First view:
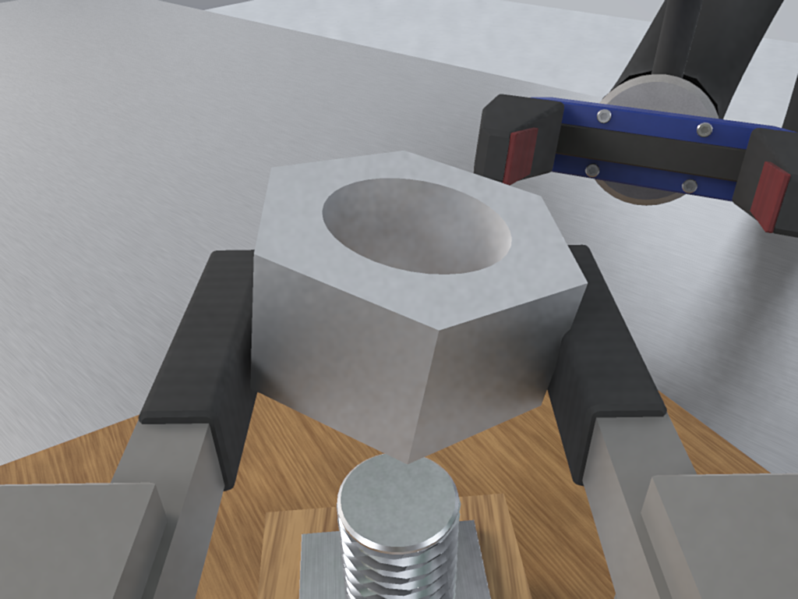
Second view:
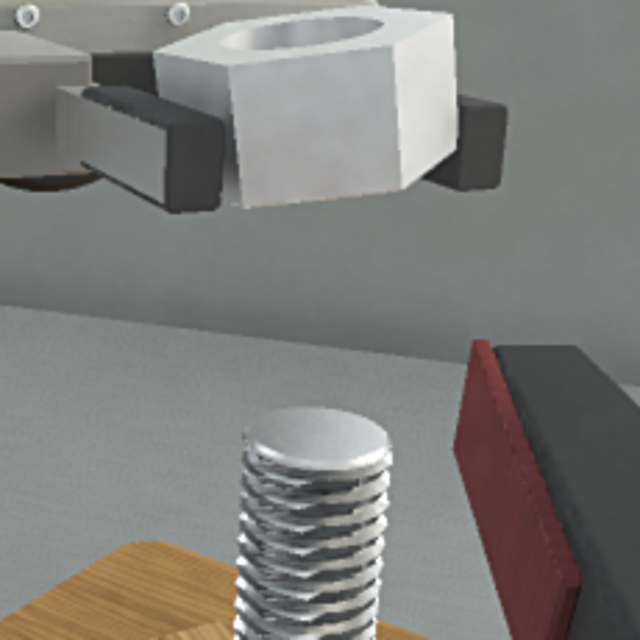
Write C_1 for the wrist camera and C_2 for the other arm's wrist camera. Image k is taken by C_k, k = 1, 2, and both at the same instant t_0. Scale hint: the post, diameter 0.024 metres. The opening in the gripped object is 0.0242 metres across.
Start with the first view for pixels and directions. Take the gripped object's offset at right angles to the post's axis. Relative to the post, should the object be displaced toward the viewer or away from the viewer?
Away from the viewer
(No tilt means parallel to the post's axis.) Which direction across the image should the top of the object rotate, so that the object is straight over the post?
Left
